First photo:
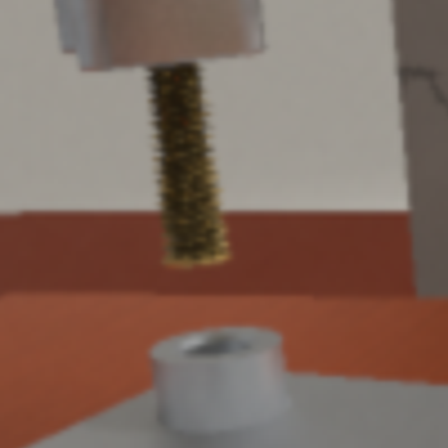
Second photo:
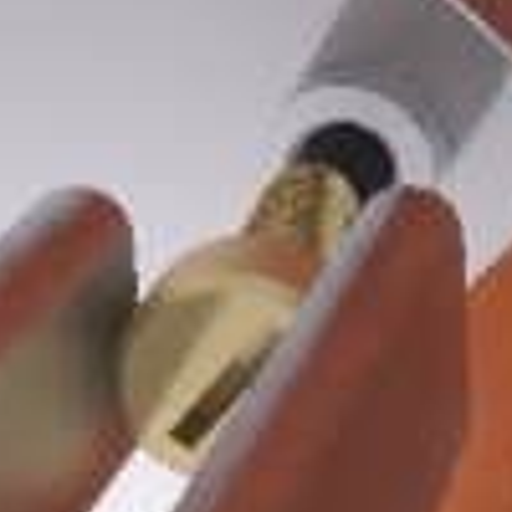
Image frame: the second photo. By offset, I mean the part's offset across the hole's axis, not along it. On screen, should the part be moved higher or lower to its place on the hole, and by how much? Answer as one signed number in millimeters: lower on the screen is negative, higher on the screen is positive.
-1.0 mm
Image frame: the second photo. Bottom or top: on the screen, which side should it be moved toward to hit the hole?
bottom
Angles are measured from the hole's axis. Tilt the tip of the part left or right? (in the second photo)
Right
